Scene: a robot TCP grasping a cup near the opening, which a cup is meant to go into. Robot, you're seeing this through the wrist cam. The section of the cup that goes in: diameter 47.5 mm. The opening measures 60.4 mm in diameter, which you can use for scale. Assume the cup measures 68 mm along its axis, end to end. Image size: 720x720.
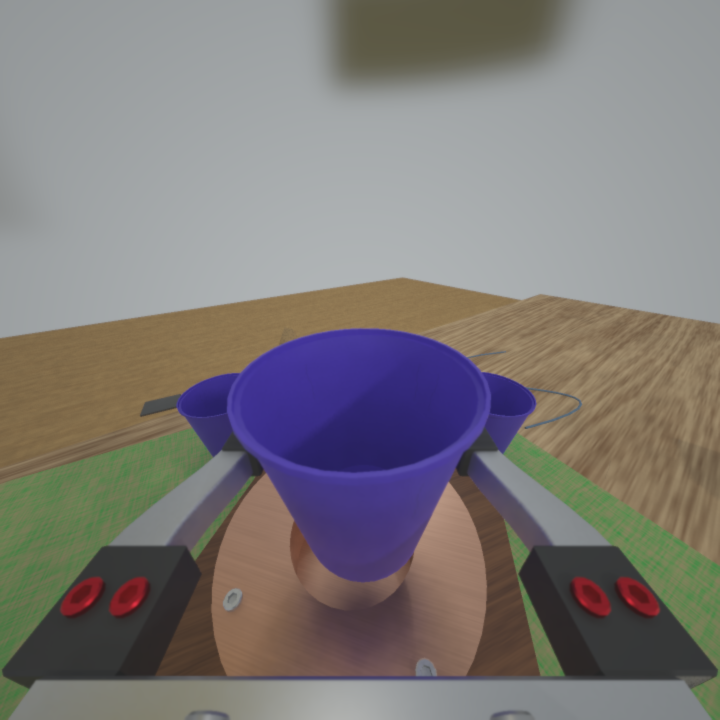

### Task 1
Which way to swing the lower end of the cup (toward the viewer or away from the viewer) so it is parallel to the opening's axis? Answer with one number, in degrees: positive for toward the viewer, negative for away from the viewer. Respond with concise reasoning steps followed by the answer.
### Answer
If it were straight, the cup would be seen about 31° from end-on
It's seen about 31° from end-on
Its upper end leans 31 - 31 = 0°
=> 0
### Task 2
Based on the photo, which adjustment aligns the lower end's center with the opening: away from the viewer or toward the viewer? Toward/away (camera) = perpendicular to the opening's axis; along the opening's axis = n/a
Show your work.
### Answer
Lower end at [363, 511], opening at [352, 528]
Gap along the axis ≈ 25.5 mm
Pushed straight in, it lands at [363, 545]
Its miss has a component of 17.1 px toward the viewer
Scale that way ≈ 2.25 px/mm
Offset = 17.1 / 2.25 = 7.6 mm
=> away
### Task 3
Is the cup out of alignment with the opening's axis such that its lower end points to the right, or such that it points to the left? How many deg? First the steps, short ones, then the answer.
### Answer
Lower end at [363, 511]
50 mm back along its center line: [360, 420]
If it were straight, that would be at [362, 419]
The difference has a component of 2.6 px to the left
At about 3.05 px/mm, that's 2.6 / 3.05 = 0.9 mm
Its upper end leans asin(0.9 / 50) = 1° that way, so its lower end points to the right
=> right, 1°
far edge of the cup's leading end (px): [361, 464]
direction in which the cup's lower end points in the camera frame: [0.03, 0.88, 0.47]
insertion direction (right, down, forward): [0.01, 0.89, 0.46]
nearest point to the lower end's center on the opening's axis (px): [351, 495]
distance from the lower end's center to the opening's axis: 9.0 mm
